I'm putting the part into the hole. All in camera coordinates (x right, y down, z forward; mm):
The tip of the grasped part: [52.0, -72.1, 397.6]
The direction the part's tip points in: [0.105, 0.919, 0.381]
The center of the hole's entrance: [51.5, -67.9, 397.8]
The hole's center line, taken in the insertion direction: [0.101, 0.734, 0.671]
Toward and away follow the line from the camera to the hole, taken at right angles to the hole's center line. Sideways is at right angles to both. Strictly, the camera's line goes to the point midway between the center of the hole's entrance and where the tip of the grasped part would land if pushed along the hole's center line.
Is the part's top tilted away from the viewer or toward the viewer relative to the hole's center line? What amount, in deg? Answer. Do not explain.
Away, 20°
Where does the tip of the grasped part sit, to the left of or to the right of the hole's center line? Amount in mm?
Right, 0.5 mm
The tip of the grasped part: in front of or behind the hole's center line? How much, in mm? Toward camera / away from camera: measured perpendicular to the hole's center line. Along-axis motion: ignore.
Behind, 2.7 mm
